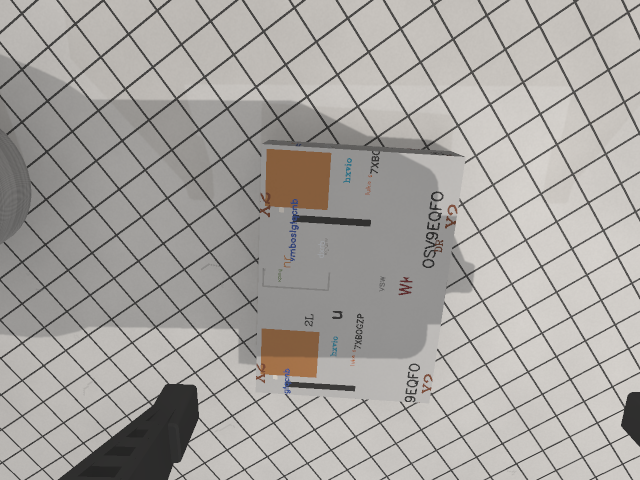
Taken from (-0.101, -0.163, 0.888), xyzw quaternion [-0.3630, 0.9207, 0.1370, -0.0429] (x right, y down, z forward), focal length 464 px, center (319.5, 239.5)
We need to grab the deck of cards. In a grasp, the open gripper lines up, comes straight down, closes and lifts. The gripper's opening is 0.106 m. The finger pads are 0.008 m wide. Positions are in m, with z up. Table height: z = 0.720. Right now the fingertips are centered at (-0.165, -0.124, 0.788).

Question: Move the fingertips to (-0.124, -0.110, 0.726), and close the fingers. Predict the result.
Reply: A finger hits the deck of cards on the way in.
